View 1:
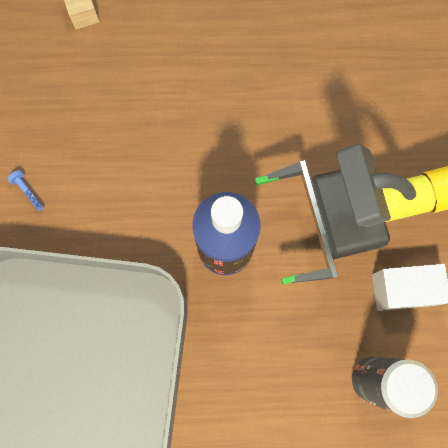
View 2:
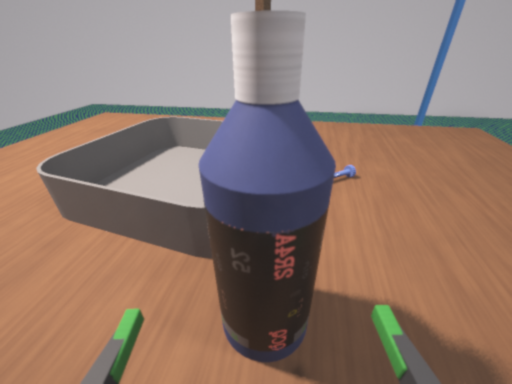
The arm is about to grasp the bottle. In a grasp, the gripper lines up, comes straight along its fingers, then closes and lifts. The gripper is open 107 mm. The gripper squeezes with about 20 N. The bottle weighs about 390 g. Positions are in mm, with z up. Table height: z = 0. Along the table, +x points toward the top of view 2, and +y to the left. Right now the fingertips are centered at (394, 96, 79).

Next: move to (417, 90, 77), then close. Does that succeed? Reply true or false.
false

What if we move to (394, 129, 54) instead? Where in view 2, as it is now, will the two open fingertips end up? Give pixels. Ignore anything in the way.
(93, 342) and (297, 339)

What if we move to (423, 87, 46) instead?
(188, 300) and (355, 297)

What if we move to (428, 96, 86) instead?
(163, 250) and (350, 247)

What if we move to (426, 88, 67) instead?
(182, 275) and (359, 272)

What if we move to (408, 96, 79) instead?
(153, 288) and (361, 285)

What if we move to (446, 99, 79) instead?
(170, 237) and (334, 234)

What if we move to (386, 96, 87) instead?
(130, 323) and (385, 319)
